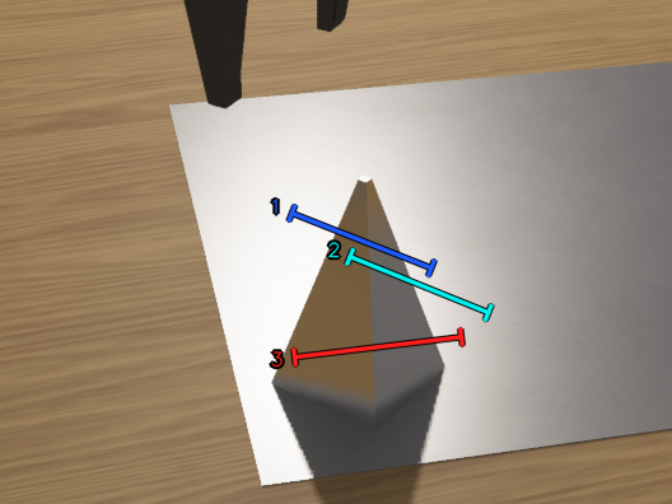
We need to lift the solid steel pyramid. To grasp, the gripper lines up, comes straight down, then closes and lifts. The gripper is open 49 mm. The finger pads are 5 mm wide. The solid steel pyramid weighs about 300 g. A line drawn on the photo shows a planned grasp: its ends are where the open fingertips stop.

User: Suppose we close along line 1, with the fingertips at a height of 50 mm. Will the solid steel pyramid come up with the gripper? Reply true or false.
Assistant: true
